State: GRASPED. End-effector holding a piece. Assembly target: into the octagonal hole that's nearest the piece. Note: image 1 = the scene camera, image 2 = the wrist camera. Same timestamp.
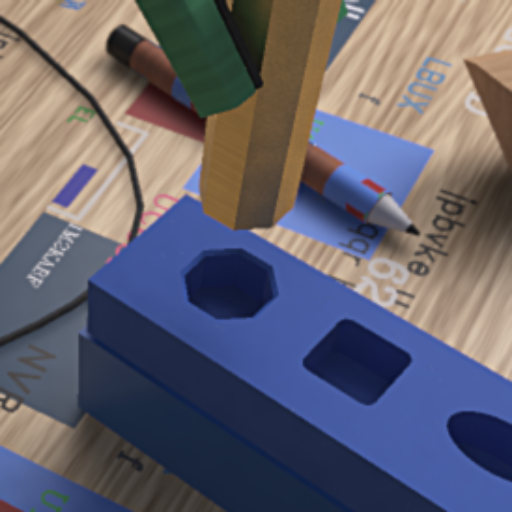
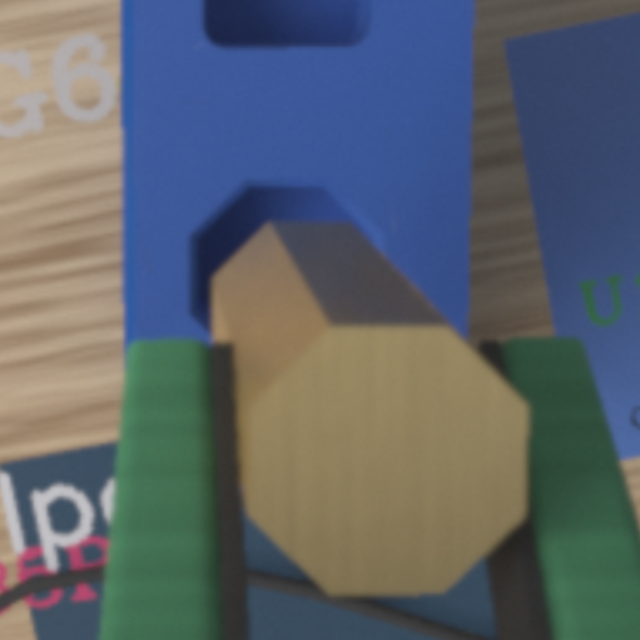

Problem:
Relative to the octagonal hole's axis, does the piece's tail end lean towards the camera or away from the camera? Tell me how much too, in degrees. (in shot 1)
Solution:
0 degrees
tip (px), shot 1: (245, 196)
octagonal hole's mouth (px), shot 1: (229, 283)
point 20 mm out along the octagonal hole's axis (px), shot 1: (240, 215)
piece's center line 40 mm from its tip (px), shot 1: (277, 17)
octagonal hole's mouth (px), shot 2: (285, 274)
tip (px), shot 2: (309, 316)
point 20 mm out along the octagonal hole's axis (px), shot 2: (304, 309)
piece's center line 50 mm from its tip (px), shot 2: (385, 458)
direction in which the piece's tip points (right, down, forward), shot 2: [0.03, -0.14, 0.99]
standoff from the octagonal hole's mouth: 25.2 mm
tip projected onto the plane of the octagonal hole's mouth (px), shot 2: (285, 272)
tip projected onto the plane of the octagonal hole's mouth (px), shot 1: (230, 283)
